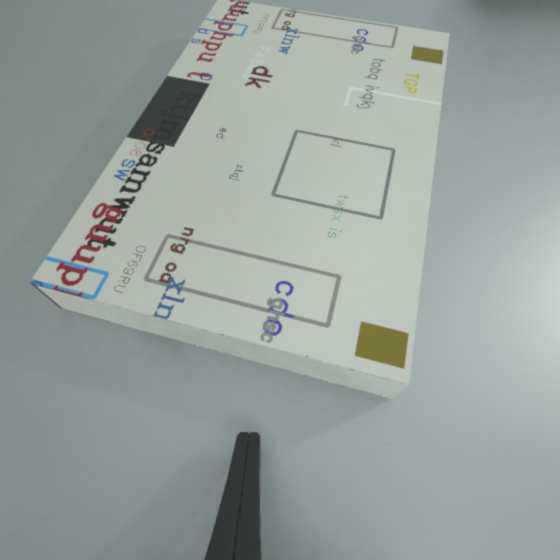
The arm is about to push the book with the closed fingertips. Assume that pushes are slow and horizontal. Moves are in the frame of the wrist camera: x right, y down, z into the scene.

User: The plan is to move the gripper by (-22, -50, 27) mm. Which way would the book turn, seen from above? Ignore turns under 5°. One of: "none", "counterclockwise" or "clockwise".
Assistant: clockwise

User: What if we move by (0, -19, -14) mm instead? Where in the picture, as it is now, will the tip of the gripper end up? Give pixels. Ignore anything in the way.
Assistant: (245, 391)
